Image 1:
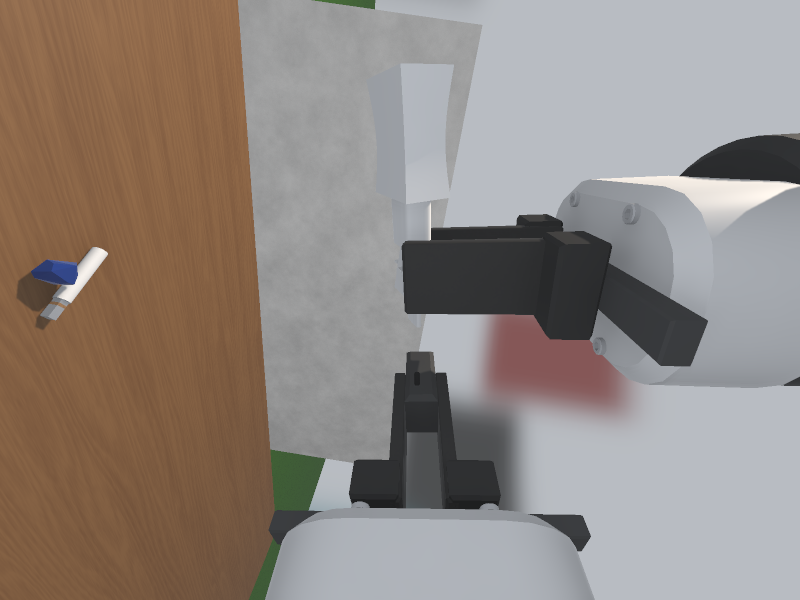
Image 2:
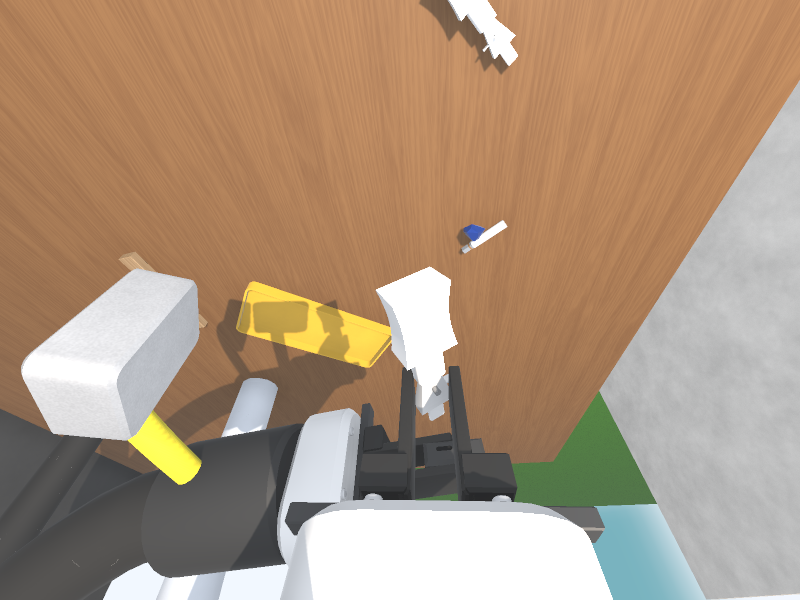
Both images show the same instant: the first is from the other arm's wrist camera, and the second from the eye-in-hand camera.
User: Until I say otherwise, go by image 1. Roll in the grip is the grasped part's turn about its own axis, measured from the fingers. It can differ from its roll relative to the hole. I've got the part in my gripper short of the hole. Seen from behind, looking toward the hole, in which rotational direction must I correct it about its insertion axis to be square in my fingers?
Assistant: Clockwise
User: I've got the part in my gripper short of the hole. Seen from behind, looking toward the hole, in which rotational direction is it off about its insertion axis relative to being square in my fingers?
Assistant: Counter-clockwise
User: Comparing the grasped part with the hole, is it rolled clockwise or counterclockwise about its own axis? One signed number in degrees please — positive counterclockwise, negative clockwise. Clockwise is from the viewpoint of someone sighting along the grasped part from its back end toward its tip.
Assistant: 27
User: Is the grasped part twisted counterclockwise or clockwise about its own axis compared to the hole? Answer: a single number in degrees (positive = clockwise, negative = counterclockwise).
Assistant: -27
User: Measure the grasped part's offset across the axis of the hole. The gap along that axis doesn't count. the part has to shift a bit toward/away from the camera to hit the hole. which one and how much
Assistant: away, 1.8 mm
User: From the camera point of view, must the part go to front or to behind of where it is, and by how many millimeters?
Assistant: To behind, 1.8 mm
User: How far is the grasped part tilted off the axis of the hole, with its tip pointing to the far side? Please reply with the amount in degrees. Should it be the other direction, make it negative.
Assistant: 3
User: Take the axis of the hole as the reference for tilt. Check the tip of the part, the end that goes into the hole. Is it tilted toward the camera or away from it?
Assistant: Away from it
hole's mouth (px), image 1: [417, 378]
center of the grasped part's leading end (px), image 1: [414, 322]
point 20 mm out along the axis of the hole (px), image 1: [415, 337]
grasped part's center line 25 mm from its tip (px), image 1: [412, 258]
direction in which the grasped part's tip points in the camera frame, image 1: [0.05, 0.88, 0.48]
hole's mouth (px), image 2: [444, 448]
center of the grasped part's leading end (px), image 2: [437, 415]
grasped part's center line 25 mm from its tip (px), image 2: [430, 381]
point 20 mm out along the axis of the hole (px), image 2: [441, 425]
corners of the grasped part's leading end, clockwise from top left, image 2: [429, 418], [442, 410], [444, 413], [431, 421]
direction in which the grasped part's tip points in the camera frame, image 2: [0.18, 0.82, 0.55]
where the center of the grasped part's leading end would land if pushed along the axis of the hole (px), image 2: [440, 448]
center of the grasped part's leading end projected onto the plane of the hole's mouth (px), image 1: [416, 381]
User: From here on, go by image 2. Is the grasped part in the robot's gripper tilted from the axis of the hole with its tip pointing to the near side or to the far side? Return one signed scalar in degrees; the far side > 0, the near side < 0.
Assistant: 0
